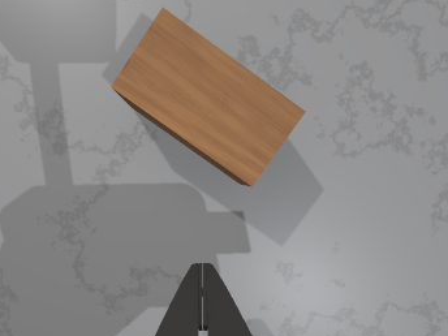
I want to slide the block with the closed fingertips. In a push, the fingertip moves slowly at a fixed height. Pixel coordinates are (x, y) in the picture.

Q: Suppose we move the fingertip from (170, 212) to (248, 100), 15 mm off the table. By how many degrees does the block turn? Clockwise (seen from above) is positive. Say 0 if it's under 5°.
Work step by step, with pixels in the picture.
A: In the picture, it goes mostly up.
The center of mass is at (207, 109).
The push's line passes right of the center of mass.
Pushing up, right of the center of mass, turns it counterclockwise.
Answer: -48
